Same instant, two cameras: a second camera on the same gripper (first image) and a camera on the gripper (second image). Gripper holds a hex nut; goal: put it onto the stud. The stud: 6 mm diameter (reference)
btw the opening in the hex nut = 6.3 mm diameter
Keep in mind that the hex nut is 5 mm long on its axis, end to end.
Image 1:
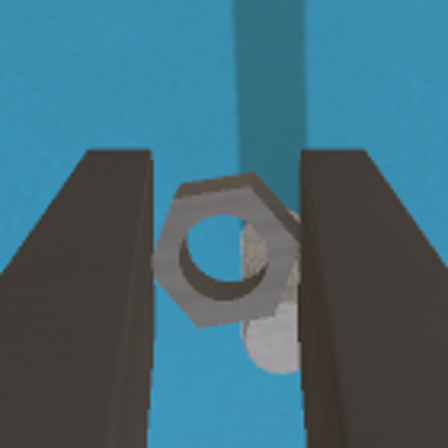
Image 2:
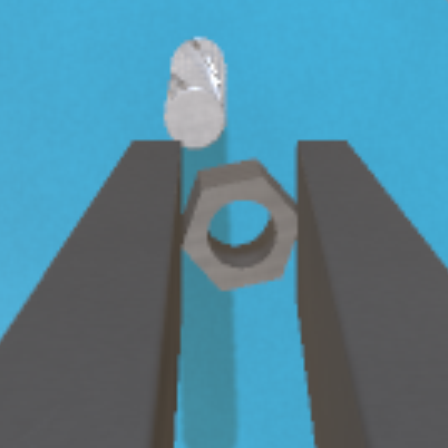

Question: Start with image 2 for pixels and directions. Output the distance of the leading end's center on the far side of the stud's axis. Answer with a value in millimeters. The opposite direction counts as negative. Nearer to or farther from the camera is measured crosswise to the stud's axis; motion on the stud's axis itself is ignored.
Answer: 8.3
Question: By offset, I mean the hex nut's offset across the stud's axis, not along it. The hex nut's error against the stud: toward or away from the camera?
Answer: Away
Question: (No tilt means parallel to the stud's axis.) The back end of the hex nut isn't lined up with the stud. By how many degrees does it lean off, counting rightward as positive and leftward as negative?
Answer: +5°
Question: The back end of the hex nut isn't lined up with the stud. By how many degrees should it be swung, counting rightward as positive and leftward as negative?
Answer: -5°
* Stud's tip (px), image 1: (281, 338)
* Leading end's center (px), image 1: (229, 239)
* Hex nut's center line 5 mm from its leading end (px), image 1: (223, 257)
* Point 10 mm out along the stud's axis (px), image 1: (285, 389)
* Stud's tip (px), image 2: (195, 118)
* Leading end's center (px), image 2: (236, 212)
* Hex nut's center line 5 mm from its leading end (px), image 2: (242, 233)
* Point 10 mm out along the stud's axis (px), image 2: (193, 148)
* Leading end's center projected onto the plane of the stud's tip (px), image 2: (236, 206)
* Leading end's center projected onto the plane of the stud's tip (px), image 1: (229, 232)
